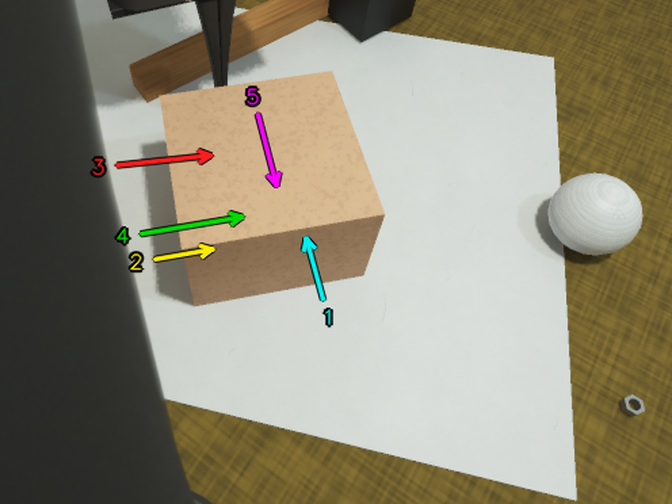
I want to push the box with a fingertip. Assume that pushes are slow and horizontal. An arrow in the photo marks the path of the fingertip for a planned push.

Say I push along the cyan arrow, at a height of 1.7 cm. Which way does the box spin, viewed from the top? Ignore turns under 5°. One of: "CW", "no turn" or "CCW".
CCW
